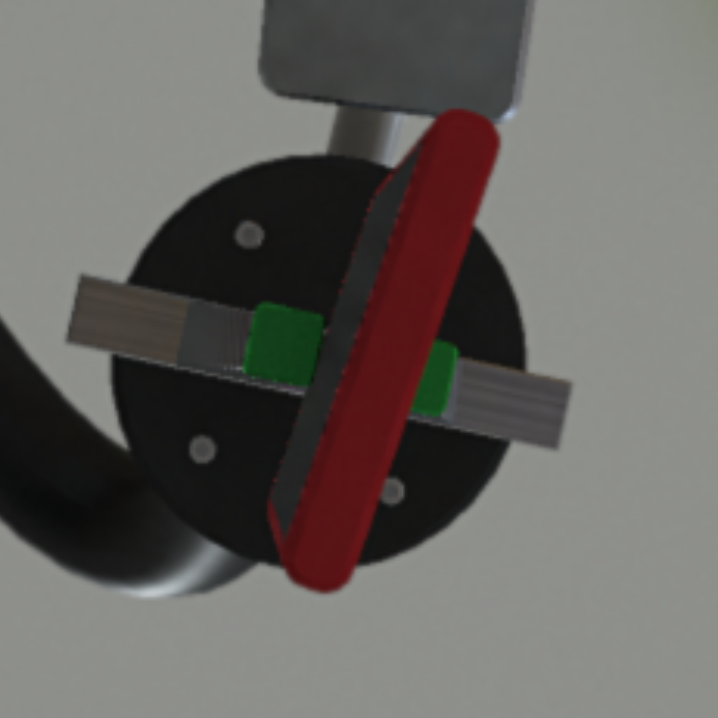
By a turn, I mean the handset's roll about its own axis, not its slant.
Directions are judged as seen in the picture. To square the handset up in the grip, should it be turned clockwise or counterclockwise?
Counterclockwise

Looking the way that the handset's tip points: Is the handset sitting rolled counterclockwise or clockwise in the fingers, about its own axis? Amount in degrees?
Counterclockwise, 7°

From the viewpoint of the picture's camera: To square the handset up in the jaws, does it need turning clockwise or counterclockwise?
Counterclockwise

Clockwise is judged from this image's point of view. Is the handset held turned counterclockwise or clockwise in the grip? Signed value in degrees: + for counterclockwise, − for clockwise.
-7
